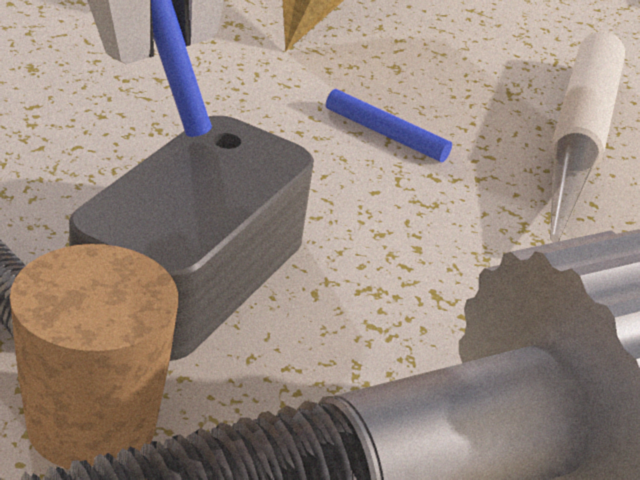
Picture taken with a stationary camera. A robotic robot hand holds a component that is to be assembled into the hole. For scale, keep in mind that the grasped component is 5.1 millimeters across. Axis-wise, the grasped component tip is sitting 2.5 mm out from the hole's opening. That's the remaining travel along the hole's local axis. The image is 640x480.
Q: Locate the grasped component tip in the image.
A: [198, 129]

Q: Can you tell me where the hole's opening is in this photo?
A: [227, 140]

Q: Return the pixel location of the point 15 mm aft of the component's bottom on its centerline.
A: [175, 58]

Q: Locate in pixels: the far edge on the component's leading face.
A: [199, 123]

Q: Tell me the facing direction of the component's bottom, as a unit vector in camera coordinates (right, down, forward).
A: [0.24, 0.82, 0.52]

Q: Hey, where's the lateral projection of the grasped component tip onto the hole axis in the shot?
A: [228, 129]

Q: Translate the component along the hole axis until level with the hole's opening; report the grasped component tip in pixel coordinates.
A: [197, 141]

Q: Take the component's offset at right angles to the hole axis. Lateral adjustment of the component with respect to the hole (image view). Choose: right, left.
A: Right

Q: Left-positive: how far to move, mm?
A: -5.6 mm

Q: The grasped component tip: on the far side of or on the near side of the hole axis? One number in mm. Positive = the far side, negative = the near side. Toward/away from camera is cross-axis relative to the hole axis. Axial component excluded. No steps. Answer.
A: -1.1

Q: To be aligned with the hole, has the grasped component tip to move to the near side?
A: No

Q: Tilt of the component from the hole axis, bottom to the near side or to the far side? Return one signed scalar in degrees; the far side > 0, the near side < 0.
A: -5

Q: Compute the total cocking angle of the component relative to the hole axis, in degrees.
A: 22°
